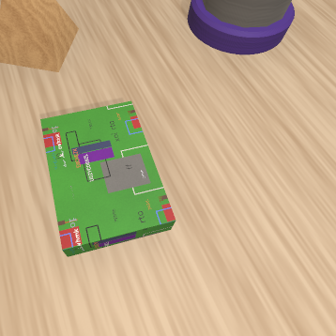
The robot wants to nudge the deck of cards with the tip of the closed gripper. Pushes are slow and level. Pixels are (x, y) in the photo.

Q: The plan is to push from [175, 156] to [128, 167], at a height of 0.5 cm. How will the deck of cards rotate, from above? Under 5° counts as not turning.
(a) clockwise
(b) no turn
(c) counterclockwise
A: b
